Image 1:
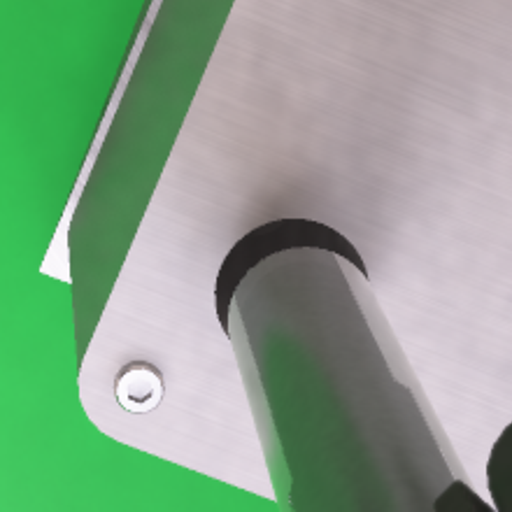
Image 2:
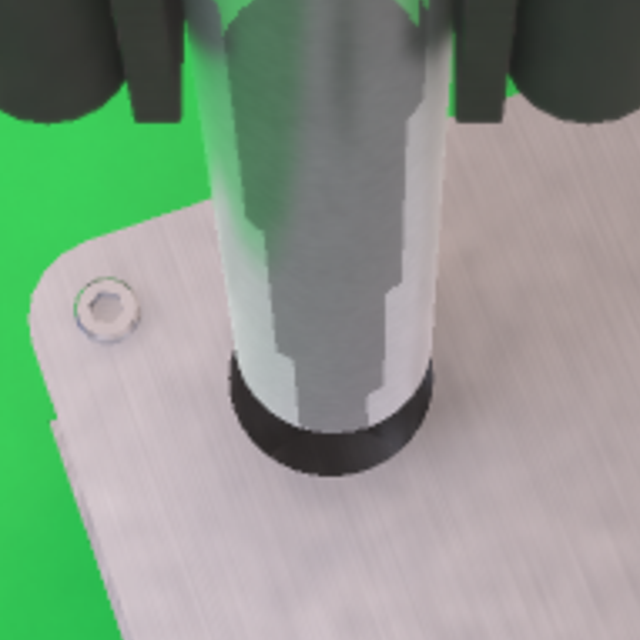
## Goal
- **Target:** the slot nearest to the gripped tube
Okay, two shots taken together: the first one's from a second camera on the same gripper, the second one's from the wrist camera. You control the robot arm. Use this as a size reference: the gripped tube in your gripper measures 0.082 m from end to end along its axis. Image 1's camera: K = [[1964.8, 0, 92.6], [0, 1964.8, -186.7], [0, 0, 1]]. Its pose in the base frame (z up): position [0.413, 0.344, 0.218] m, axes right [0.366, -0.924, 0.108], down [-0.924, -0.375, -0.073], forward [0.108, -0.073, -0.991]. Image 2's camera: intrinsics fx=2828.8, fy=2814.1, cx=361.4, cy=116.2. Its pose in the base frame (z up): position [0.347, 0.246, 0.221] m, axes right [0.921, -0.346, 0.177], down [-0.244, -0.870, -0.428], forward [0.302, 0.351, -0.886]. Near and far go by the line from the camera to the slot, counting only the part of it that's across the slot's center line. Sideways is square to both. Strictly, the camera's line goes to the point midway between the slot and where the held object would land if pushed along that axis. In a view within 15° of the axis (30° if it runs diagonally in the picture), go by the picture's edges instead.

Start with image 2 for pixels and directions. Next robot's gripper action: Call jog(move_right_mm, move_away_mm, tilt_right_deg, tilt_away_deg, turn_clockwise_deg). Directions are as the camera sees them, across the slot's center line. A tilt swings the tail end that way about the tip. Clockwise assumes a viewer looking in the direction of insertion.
jog(-0.3, -0.4, 0, 0, 0)
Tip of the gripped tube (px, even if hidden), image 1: (301, 316)
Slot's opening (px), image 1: (292, 294)
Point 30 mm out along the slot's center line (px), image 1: (348, 435)
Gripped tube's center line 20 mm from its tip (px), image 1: (339, 412)
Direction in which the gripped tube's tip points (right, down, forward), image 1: [-0.04, -0.11, 0.99]
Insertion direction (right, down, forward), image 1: [-0.04, -0.10, 0.99]
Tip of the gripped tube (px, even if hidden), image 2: (333, 342)
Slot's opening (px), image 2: (331, 377)
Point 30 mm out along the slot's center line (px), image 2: (325, 228)
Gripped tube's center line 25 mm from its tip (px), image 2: (328, 214)
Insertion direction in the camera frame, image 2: [0.00, 0.37, 0.93]
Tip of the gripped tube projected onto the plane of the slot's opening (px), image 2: (334, 371)
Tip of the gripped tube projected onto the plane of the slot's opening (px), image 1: (290, 289)

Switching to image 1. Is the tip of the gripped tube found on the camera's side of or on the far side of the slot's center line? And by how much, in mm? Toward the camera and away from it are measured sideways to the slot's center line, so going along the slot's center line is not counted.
0 mm
